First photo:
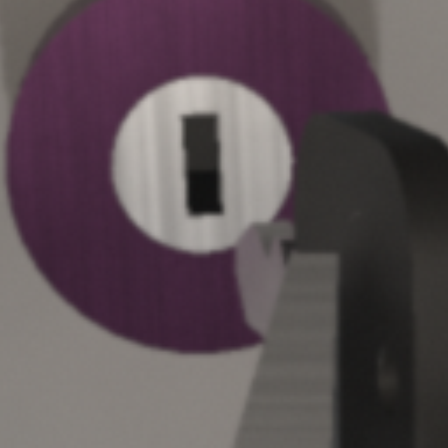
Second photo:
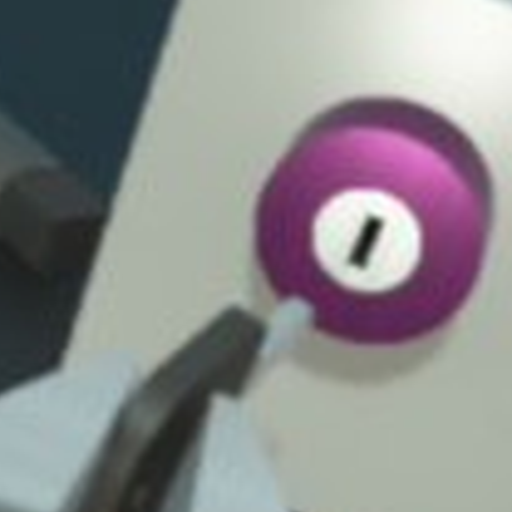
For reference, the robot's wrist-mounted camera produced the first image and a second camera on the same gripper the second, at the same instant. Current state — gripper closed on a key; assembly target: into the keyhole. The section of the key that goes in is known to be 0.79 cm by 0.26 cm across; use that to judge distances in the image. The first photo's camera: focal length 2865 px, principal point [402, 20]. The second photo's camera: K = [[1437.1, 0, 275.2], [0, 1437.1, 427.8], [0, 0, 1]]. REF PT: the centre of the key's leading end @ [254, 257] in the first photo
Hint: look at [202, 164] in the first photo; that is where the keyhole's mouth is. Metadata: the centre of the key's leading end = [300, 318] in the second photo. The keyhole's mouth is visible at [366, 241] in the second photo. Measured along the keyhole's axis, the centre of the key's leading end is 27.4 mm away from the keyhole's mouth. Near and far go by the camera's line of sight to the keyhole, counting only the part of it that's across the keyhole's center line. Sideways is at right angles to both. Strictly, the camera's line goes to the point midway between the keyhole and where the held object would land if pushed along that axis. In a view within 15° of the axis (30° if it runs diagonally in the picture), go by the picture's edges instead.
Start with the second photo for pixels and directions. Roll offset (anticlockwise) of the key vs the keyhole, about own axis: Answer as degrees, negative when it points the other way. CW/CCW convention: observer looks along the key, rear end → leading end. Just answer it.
-3
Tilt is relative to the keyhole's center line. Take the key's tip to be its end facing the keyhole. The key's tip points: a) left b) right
b
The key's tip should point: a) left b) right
a
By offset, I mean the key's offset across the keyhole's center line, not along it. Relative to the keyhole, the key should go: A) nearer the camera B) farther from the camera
B
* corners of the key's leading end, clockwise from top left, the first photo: [236, 241], [272, 239], [273, 272], [236, 275]
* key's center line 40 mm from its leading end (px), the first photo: [417, 378]
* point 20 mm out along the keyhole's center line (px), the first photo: [206, 217]
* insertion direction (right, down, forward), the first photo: [-0.08, -0.14, 0.99]
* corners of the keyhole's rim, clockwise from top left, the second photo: [367, 210], [388, 219], [364, 271], [344, 262]
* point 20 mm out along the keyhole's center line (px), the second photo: [334, 310]
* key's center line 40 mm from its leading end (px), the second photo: [121, 489]
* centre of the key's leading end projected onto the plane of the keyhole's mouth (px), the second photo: [348, 222]
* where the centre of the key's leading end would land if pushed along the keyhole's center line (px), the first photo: [243, 180]
